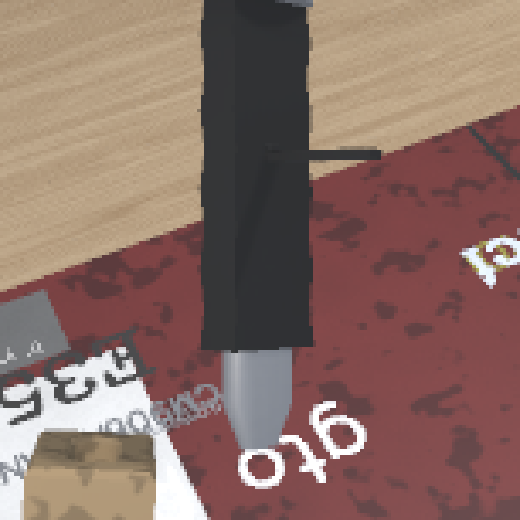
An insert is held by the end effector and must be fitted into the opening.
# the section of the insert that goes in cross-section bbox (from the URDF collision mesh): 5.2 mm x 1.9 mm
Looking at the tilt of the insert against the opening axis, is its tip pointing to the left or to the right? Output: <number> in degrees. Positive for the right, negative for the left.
1

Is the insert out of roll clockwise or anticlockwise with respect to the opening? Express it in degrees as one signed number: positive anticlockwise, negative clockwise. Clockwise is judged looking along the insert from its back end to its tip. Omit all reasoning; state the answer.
-42

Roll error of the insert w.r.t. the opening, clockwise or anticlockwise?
Clockwise

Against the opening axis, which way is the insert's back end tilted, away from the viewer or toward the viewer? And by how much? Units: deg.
Away, 4 degrees

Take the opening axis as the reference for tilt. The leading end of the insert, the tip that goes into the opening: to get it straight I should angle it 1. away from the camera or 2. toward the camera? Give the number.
1

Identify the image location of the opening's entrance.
[93, 449]

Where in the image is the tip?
[258, 446]

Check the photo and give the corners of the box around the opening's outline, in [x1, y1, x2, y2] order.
[68, 437, 118, 461]

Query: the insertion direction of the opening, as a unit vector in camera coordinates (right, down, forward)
[-0.03, 1.00, -0.09]

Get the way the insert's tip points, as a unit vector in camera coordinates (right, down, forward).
[-0.02, 0.99, -0.15]

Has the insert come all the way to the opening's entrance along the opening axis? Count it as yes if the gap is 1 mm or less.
Yes

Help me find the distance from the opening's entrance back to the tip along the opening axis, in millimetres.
0.5 mm

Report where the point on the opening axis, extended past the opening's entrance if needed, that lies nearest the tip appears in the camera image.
[94, 439]

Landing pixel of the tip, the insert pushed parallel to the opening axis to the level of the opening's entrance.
[258, 457]
